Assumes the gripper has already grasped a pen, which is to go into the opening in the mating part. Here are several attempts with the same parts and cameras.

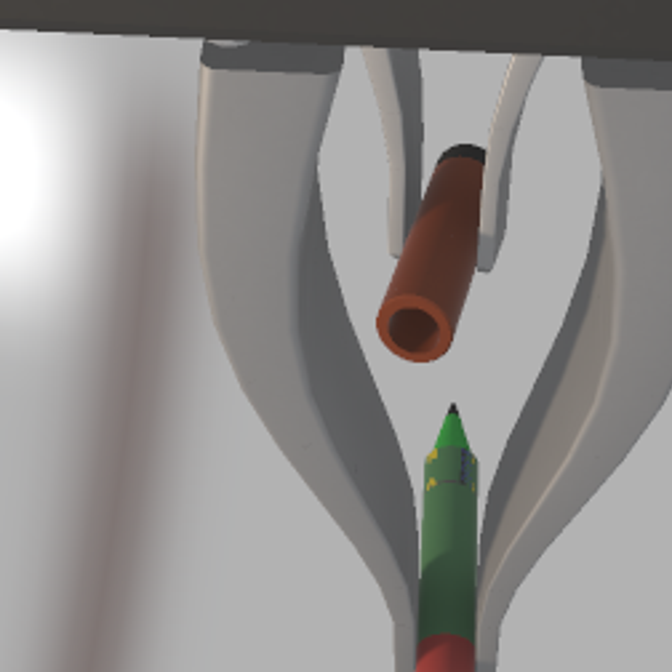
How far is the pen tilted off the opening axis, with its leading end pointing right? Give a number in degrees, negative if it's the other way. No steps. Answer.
-11
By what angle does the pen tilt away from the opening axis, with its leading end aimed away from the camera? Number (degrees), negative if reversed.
-4
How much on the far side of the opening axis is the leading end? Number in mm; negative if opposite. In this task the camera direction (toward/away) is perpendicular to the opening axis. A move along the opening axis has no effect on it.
1.6

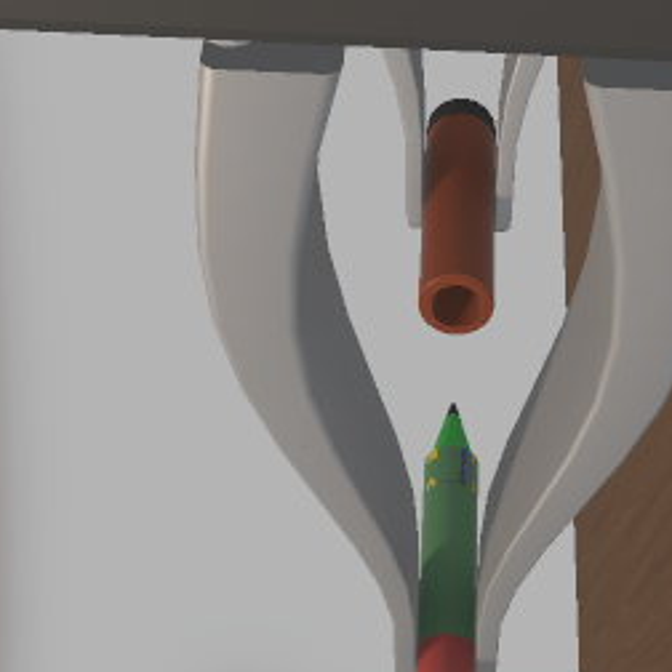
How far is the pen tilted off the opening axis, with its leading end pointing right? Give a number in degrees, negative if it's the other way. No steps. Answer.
0
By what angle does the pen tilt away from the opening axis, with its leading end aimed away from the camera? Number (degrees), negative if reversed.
0
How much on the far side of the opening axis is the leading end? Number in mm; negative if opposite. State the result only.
0.0

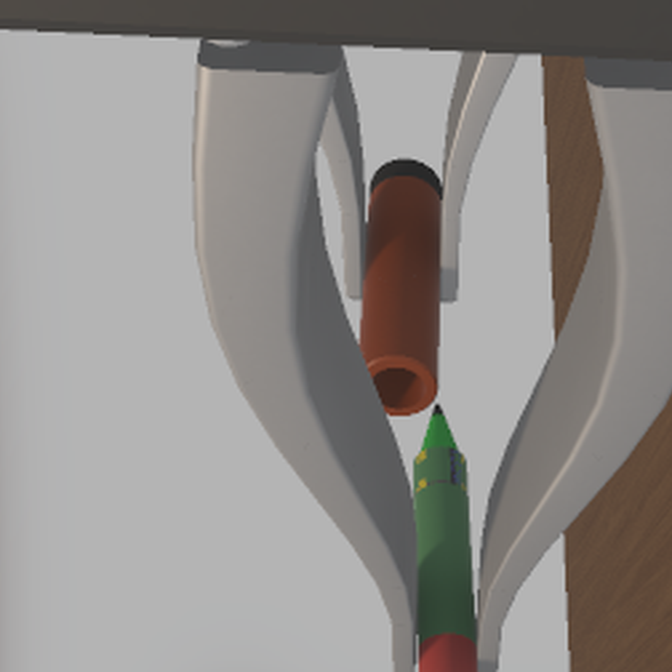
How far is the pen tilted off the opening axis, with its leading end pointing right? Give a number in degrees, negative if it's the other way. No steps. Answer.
-3
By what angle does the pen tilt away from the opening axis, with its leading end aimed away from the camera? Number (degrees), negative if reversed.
0
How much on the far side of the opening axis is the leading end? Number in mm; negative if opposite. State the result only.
3.2

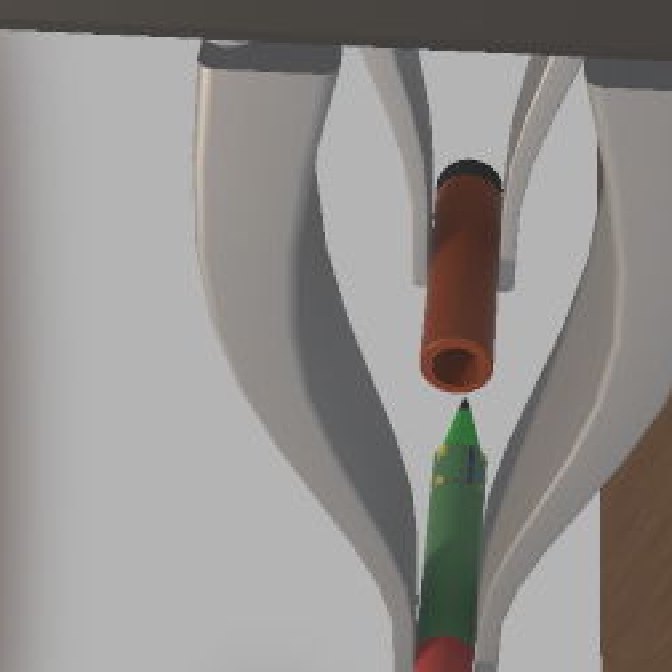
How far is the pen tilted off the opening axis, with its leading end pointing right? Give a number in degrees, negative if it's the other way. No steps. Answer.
1
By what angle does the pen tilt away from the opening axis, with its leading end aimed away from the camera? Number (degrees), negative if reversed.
-2
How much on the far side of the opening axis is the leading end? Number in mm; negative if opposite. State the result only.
-11.4

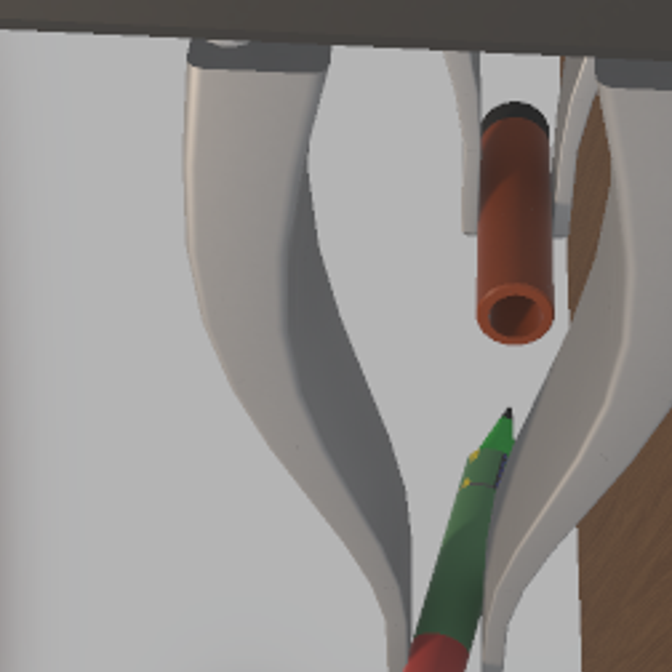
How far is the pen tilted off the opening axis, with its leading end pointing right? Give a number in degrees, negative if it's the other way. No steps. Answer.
12
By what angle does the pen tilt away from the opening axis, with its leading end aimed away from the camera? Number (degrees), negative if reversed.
0
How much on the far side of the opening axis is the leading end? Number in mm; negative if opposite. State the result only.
3.5

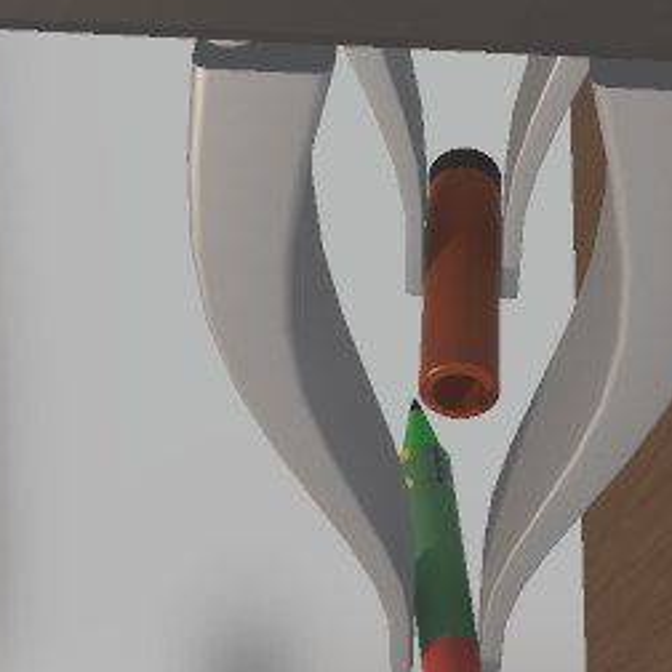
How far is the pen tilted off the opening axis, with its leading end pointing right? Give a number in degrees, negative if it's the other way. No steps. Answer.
-8
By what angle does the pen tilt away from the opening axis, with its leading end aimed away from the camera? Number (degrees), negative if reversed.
3

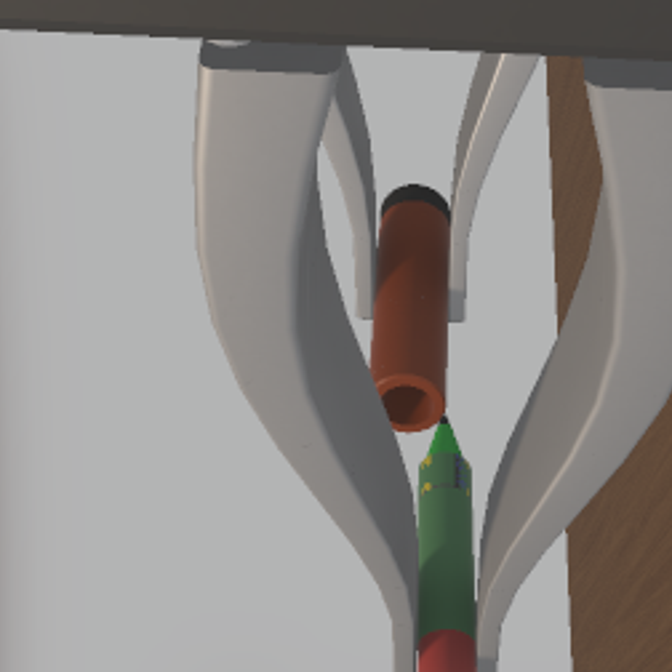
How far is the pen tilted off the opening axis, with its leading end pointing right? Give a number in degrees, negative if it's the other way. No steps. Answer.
-1
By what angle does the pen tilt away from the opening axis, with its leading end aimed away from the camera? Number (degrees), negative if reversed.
3
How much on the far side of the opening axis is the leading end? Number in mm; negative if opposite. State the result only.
-0.7

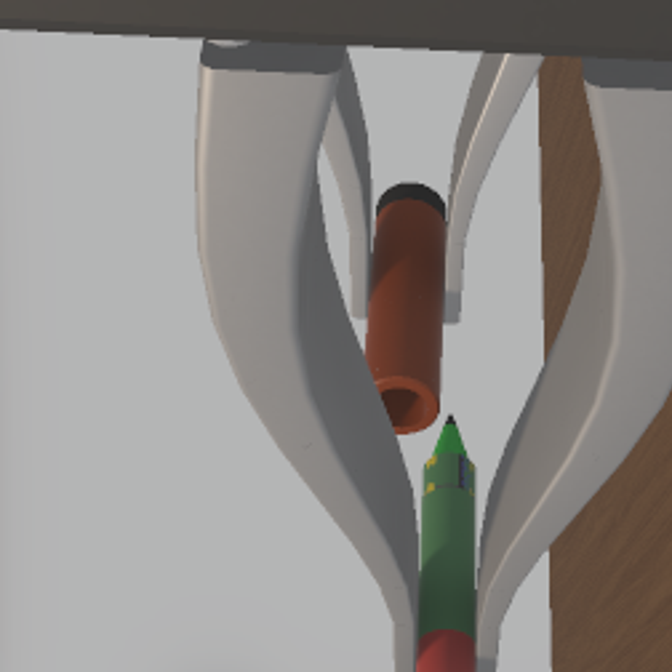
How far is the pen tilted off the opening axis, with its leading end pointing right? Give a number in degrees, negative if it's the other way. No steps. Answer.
0
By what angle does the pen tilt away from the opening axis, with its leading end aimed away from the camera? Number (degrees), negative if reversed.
4
